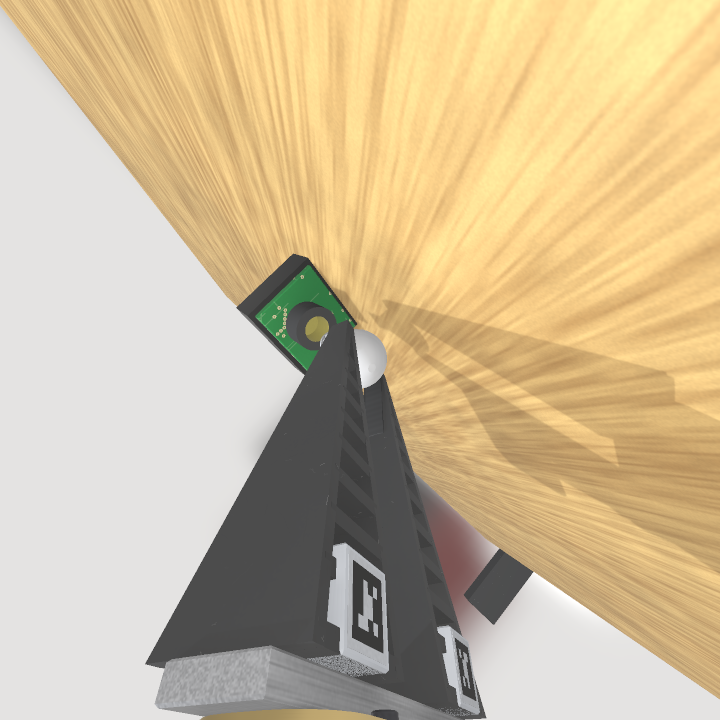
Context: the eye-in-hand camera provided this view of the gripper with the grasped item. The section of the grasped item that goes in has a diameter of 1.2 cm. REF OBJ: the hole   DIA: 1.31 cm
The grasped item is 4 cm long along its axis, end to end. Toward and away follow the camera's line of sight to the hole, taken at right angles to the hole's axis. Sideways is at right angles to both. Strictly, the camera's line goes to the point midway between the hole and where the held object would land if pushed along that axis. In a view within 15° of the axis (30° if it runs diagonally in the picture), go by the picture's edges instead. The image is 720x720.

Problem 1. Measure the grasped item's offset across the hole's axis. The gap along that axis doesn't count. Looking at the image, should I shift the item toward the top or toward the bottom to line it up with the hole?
Shift it toward the top of the image.
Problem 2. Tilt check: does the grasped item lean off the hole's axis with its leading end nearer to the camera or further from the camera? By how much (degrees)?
5° further
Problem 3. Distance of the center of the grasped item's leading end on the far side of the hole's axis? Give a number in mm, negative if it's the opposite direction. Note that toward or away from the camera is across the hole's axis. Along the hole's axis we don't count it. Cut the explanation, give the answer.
3.5
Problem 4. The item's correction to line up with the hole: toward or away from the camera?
Toward
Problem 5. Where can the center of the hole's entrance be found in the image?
[317, 329]
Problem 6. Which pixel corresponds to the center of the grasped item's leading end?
[330, 342]
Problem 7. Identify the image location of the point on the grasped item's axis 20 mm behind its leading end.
[349, 354]
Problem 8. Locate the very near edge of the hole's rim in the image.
[307, 323]
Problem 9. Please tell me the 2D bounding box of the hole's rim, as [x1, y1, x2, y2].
[305, 316, 328, 341]
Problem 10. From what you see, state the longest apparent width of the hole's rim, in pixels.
26
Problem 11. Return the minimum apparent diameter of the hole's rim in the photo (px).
23
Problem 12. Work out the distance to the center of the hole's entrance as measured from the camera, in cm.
20.3 cm
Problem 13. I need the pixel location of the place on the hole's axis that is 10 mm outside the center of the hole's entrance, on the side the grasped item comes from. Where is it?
[326, 334]
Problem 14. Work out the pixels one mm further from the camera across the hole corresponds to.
1.7
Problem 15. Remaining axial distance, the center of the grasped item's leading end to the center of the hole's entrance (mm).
11.1 mm
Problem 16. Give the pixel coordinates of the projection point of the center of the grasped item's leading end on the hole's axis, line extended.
[327, 335]
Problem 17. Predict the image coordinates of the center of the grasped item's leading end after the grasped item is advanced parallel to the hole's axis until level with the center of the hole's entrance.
[319, 336]
